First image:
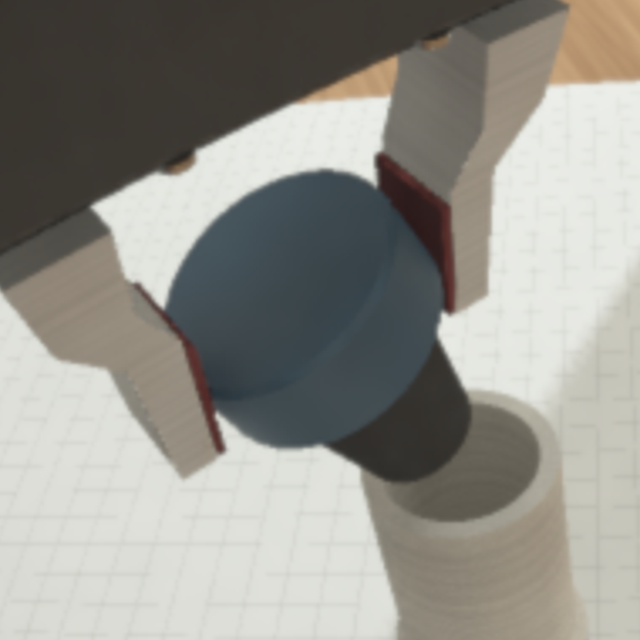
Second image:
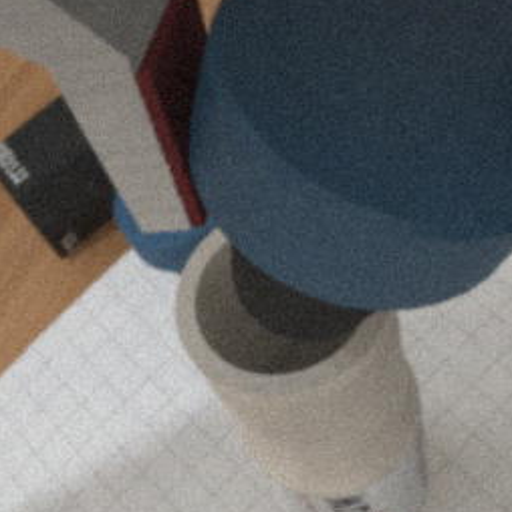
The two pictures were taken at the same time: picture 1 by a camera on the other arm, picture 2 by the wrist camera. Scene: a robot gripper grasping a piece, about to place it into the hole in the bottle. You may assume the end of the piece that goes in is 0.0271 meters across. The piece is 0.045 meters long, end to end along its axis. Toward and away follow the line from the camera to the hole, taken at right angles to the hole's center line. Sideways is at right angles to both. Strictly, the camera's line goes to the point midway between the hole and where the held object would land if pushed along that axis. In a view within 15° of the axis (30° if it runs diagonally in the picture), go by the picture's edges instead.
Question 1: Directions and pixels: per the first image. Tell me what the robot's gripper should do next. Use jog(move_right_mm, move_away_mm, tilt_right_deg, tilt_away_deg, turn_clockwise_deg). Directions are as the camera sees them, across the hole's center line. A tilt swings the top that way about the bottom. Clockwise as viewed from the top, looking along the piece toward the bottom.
jog(6.3, 0.3, 19, 11, 0)
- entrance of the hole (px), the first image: (459, 459)
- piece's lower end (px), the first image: (413, 426)
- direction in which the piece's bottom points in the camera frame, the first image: [0.38, 0.49, 0.79]
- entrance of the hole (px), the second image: (281, 291)
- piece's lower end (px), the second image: (305, 273)
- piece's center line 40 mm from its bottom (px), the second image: (398, 90)
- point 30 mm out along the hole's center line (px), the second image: (235, 175)
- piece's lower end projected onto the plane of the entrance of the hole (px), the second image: (316, 307)
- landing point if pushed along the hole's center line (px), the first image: (423, 468)
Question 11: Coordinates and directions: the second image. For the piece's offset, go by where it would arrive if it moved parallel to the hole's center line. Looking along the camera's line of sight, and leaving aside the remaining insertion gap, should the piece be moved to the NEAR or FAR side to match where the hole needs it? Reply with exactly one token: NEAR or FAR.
FAR
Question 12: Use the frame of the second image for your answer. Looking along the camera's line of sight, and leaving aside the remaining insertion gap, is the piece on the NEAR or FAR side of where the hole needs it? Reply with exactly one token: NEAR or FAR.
NEAR
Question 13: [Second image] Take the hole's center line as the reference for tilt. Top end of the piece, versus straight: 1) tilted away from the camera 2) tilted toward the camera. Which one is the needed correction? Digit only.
1
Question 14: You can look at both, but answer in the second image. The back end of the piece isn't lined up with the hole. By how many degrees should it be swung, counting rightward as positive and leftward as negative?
-20°
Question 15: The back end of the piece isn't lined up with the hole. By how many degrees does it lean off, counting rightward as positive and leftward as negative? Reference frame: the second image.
+20°
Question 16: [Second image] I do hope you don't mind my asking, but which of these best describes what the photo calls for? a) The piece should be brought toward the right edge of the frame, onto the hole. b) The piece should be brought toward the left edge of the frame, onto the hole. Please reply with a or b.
b
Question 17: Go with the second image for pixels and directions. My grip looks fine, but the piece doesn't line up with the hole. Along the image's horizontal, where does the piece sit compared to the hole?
To the right of it.
